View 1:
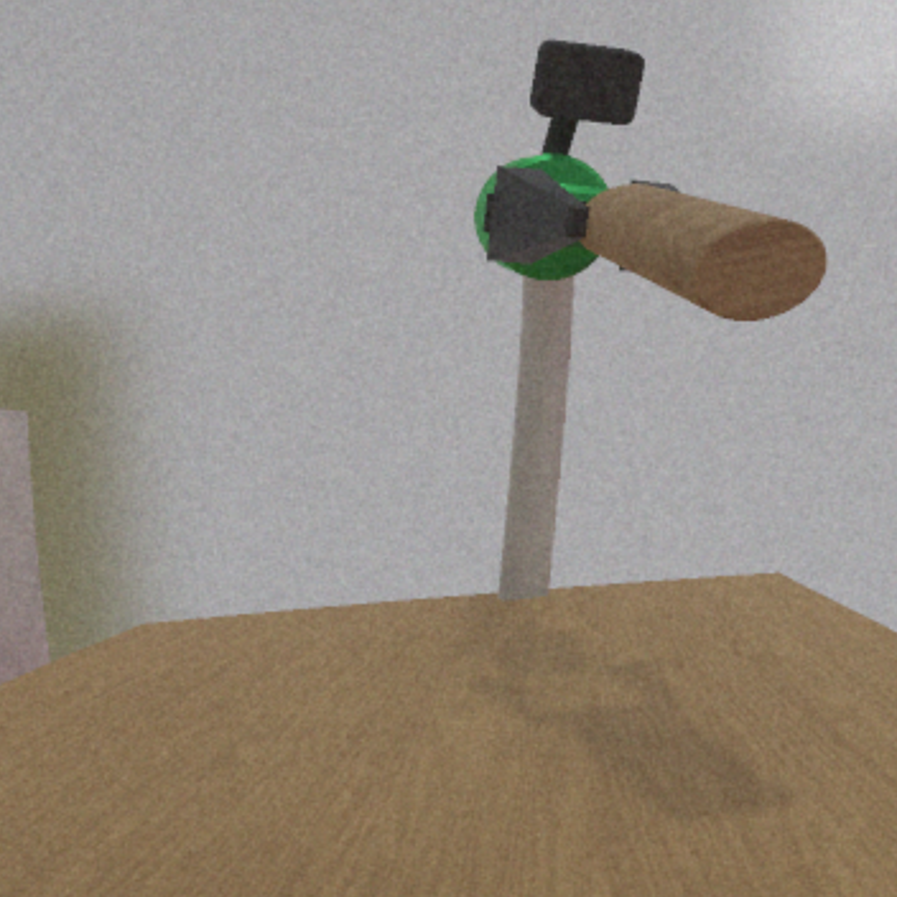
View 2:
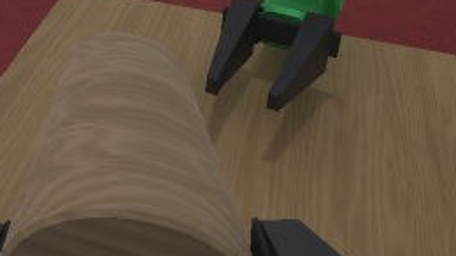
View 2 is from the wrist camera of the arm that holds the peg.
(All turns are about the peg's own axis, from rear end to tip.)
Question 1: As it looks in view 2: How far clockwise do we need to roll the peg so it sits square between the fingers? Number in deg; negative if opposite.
-19
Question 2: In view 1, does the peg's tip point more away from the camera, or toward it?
toward
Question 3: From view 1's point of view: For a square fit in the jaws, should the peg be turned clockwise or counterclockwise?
clockwise
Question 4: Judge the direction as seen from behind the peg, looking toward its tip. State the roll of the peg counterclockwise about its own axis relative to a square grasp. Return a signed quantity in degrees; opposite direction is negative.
-19
